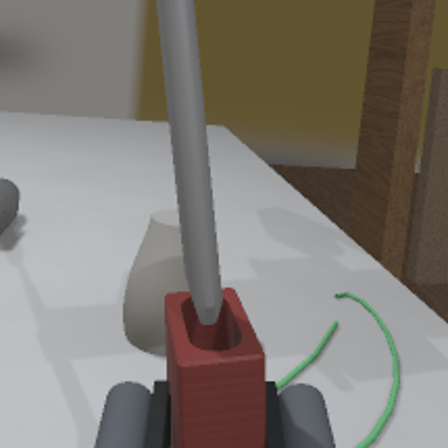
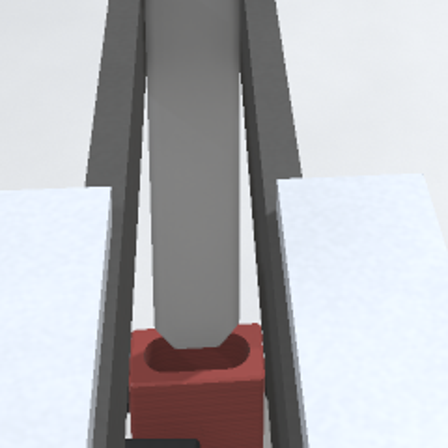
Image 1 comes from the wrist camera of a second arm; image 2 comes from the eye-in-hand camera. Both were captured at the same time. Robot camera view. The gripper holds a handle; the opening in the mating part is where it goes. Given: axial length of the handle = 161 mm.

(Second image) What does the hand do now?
Tilt the handle's tail end 4 degrees closer to the camera, pivoting on its leading end. Then guide it straight in.
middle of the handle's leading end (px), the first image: [205, 311]
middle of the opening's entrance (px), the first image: [209, 320]
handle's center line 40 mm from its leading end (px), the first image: [178, 39]
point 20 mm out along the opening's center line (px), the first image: [207, 188]
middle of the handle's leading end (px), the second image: [197, 342]
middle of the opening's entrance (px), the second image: [197, 352]
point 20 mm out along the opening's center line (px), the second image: [196, 255]
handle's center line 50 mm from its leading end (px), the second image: [193, 67]
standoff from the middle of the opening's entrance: 1.5 mm
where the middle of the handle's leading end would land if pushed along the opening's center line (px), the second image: [197, 349]
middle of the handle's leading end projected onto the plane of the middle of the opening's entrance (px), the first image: [205, 320]
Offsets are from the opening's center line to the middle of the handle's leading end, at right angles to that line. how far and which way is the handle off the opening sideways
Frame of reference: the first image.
0.6 mm left
